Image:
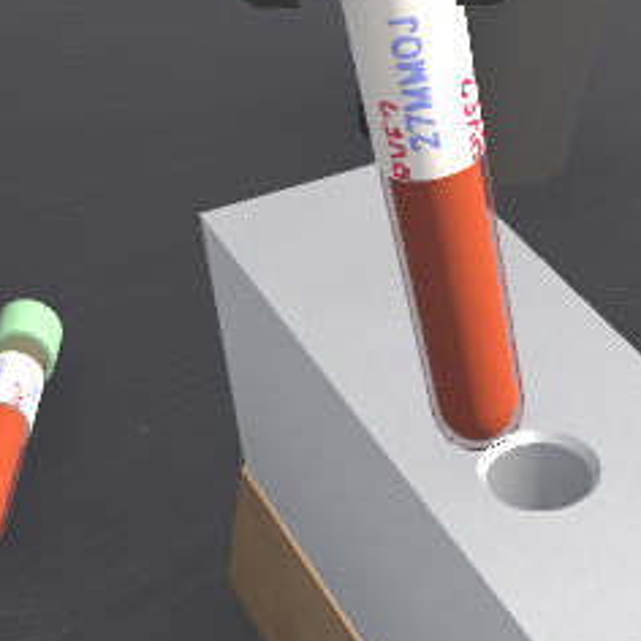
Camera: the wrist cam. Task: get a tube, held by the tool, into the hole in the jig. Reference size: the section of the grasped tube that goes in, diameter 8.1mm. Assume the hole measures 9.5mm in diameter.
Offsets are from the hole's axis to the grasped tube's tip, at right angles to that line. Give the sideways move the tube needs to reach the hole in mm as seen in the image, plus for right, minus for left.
+5 mm

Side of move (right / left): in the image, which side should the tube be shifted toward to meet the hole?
Right

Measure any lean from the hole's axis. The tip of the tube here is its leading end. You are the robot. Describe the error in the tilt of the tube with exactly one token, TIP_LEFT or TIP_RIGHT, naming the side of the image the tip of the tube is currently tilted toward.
TIP_RIGHT
